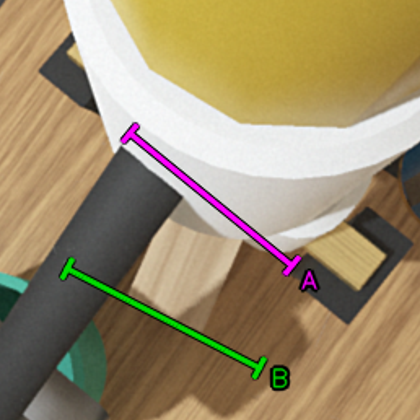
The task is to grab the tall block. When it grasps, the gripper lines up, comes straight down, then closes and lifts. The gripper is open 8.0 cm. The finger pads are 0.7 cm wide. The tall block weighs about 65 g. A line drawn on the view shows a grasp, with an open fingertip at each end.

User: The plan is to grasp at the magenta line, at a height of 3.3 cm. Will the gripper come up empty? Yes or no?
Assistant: No
